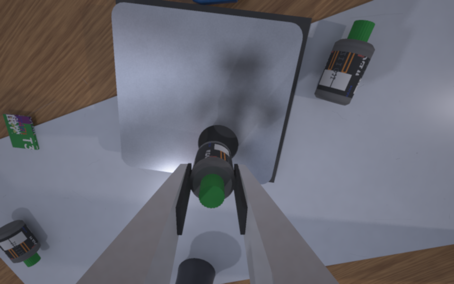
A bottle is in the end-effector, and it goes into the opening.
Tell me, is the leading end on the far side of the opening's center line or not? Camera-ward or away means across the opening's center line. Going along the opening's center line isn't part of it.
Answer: Yes
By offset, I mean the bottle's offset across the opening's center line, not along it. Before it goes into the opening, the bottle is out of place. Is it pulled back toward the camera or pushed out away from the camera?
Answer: Pushed out
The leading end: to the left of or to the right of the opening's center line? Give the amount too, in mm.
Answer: 0.5 mm left
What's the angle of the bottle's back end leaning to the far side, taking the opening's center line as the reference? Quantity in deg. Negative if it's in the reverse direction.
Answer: -4
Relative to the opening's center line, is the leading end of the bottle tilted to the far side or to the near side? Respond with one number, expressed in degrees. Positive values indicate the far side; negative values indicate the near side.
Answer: +4
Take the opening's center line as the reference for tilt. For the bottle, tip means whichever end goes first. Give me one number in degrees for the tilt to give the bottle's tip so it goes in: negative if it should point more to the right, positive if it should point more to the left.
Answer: -5°
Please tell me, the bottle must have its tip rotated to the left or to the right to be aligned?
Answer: To the right.
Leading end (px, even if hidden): (213, 156)
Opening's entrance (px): (218, 144)
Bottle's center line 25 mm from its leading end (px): (213, 172)
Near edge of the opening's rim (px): (223, 125)
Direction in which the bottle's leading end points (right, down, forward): [-0.04, -0.30, 0.95]
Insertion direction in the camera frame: [0.06, -0.34, 0.94]
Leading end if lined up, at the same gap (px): (216, 149)
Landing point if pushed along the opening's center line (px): (215, 151)
